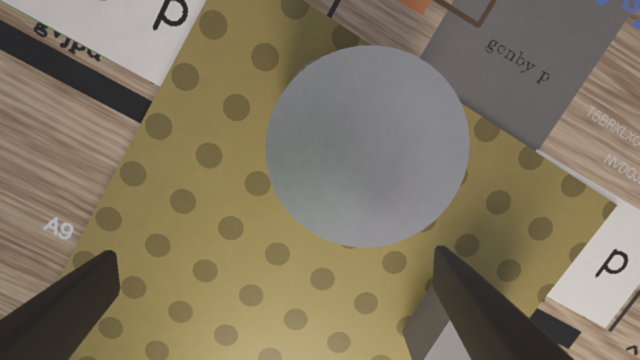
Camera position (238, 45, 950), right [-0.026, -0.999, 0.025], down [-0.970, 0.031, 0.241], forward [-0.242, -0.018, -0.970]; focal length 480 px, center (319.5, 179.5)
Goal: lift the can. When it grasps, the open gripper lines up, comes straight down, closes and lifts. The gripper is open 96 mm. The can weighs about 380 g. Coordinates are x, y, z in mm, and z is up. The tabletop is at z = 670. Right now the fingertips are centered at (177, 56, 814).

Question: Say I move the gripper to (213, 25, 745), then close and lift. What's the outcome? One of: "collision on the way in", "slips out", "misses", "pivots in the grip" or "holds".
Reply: holds
